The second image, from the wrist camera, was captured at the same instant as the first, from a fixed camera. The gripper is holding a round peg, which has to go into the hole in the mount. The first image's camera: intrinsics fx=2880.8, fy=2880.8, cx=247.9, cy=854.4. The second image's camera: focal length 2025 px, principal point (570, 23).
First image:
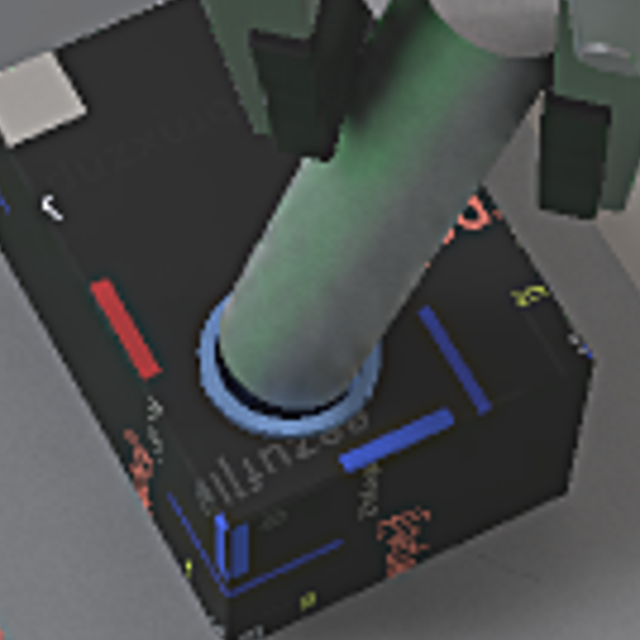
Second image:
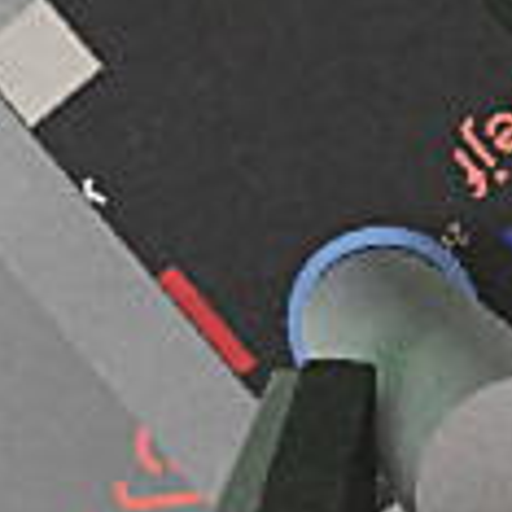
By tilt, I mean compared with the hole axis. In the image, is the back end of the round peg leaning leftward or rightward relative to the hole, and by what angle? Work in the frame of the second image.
Rightward, 16°
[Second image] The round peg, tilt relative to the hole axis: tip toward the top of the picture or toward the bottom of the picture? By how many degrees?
1° down
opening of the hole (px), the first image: (289, 353)
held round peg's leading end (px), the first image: (289, 342)
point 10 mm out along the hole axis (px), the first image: (290, 307)
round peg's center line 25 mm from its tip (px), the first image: (354, 233)
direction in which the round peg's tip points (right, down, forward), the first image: [-0.26, 0.30, 0.92]
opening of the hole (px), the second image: (383, 322)
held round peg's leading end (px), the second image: (380, 326)
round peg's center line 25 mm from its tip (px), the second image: (420, 369)
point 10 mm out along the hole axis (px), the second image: (371, 341)
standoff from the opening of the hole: 2 mm
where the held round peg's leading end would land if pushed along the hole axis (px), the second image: (382, 321)
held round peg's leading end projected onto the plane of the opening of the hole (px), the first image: (289, 352)
